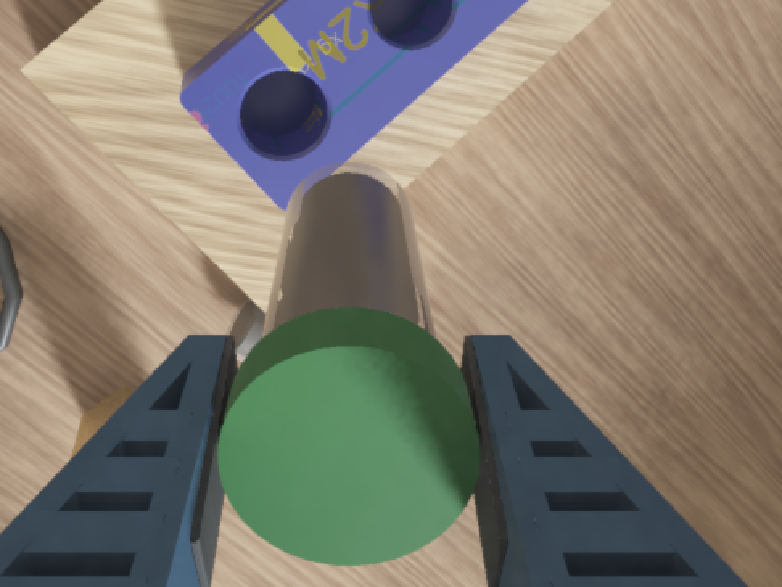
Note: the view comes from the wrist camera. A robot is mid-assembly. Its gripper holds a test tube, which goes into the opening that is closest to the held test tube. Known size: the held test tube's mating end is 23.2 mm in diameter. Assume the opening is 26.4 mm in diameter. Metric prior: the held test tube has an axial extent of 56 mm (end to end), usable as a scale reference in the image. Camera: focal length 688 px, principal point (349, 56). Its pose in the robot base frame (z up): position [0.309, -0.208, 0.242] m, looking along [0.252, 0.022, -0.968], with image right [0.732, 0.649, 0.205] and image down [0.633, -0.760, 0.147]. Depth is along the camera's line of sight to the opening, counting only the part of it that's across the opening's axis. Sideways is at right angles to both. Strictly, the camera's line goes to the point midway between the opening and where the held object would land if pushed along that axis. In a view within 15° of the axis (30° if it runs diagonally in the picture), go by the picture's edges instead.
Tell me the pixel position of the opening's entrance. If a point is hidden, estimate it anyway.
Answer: (284, 114)
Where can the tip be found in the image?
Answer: (349, 218)
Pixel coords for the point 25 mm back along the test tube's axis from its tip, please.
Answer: (349, 295)
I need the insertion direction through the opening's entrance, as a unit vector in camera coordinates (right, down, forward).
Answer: [-0.21, -0.15, 0.97]
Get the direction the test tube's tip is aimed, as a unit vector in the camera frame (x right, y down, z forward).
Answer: [0.00, -0.23, 0.97]
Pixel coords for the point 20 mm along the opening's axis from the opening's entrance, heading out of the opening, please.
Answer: (293, 131)
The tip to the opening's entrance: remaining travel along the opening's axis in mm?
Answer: Hard to tell when looking along the axis: about 74 to 96 mm. A look from the side would help.
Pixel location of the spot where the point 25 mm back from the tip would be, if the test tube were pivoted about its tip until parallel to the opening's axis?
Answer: (383, 281)
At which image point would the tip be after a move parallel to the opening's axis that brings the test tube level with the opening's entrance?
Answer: (293, 116)
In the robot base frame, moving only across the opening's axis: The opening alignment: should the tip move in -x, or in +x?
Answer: -x
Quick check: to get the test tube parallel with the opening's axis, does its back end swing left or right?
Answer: Right
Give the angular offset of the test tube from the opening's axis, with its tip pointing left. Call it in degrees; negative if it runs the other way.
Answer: -13
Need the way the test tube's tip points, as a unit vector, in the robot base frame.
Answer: [0.10, 0.20, -0.98]
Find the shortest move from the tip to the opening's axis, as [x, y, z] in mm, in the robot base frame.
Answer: [-2.4, -1.2, 0.0]
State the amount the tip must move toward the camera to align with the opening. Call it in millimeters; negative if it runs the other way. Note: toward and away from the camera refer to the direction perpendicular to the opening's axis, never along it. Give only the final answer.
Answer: 1.8
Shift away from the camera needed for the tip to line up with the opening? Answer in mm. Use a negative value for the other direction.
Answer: -1.8
